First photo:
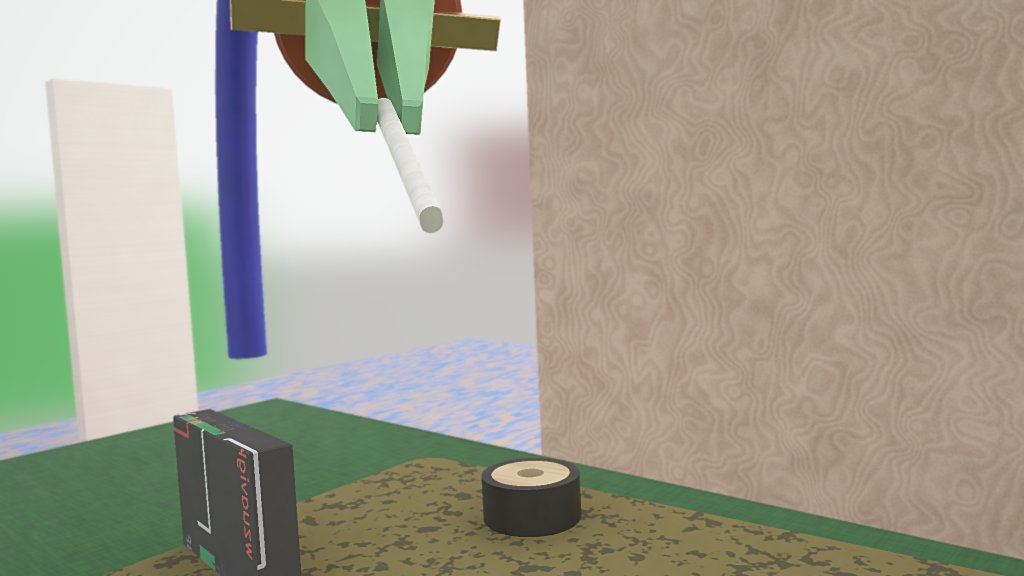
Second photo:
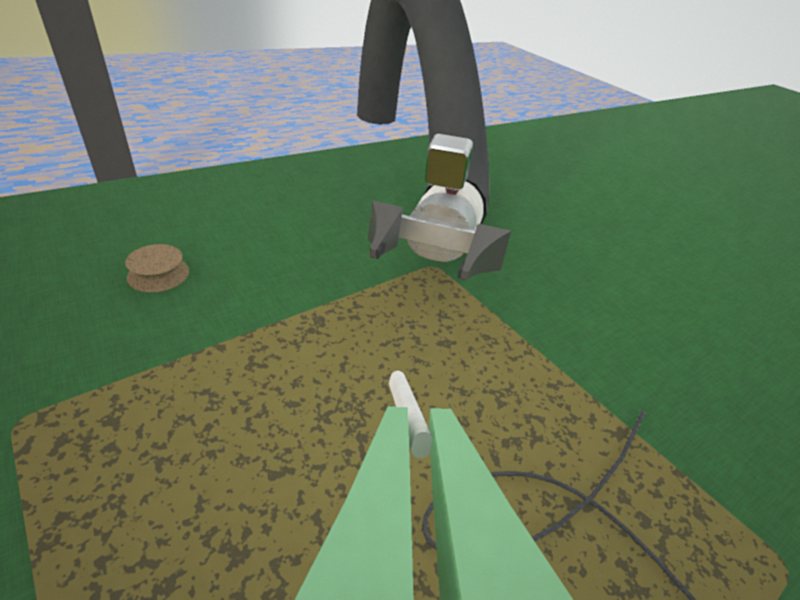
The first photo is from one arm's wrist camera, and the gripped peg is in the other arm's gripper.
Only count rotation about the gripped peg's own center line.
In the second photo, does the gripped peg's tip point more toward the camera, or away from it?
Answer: Away
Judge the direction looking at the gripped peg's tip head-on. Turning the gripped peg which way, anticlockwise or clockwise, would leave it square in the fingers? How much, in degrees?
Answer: Clockwise, 13 degrees
